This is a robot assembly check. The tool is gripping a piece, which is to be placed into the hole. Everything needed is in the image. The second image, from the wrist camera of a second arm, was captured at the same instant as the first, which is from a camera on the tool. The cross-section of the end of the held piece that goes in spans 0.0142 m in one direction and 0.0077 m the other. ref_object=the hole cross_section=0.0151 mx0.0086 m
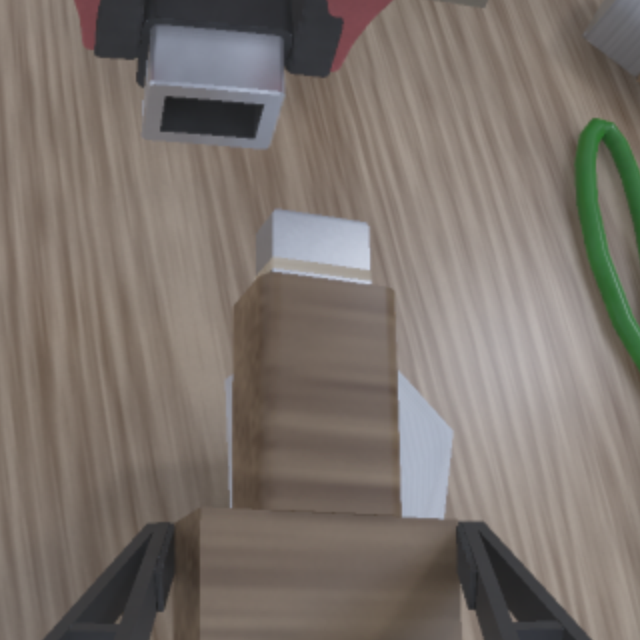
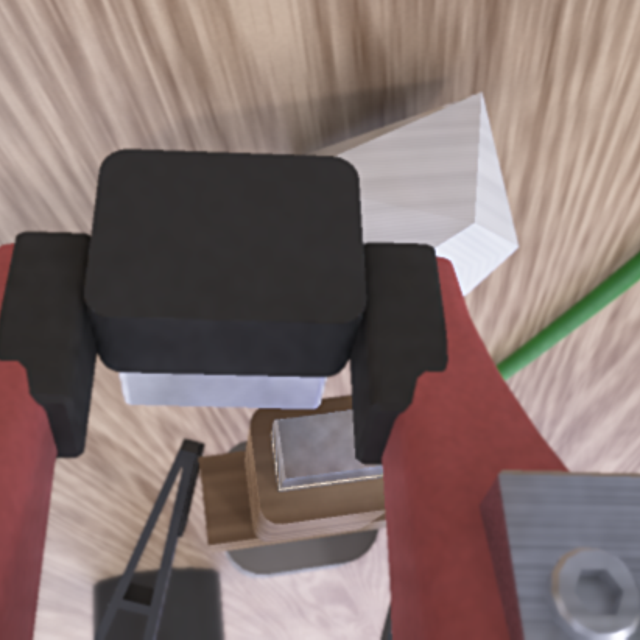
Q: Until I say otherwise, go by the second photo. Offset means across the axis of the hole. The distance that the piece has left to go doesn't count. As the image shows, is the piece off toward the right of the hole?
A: Yes
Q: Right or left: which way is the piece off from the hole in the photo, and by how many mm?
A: Right, 14.6 mm
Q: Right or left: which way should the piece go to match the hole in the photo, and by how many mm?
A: Left, 14.6 mm
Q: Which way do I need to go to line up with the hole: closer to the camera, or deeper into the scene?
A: Deeper into the scene.
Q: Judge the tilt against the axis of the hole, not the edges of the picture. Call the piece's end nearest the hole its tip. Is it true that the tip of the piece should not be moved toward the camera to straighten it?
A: Yes
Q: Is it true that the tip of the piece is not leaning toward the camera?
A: No
